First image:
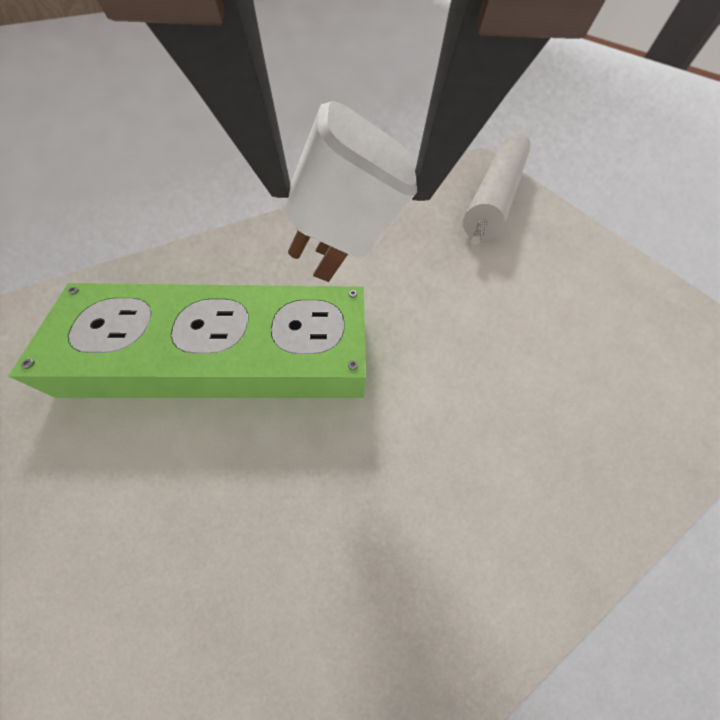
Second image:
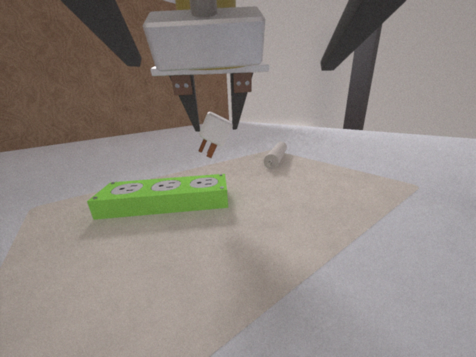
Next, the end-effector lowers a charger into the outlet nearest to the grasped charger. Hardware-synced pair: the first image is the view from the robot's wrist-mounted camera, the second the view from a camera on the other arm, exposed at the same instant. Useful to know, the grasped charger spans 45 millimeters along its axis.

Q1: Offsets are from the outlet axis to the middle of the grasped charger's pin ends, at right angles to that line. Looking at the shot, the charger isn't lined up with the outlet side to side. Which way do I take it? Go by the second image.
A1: Left

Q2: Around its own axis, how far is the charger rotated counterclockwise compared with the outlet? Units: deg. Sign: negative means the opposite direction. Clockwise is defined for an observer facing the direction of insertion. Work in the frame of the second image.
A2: 0

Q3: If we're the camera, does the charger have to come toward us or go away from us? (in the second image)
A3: toward us

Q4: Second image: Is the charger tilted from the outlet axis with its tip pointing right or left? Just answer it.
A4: left

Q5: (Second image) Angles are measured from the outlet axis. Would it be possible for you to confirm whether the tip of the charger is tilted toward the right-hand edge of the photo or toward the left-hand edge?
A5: It is tilted toward the left-hand edge.
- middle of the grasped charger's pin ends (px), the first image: x=308, y=260
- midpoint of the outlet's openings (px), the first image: x=308, y=325
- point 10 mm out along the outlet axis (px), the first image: x=305, y=311
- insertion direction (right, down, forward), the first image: [-0.03, 0.50, 0.87]
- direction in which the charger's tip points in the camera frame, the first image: [-0.50, 0.41, 0.76]
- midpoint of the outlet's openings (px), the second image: x=204, y=182
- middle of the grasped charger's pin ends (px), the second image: x=204, y=153
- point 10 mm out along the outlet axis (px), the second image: x=203, y=174
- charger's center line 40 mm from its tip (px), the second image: x=219, y=121
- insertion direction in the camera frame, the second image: [0.04, 0.93, 0.37]
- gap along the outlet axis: 33 mm
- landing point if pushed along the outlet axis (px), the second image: x=207, y=180
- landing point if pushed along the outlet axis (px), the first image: x=317, y=316
